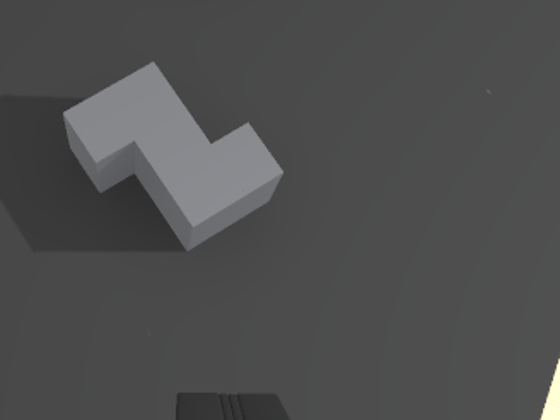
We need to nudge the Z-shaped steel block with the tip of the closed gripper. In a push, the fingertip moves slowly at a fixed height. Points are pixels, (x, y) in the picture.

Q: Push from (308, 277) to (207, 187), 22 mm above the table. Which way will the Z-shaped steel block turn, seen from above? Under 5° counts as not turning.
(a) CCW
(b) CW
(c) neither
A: c
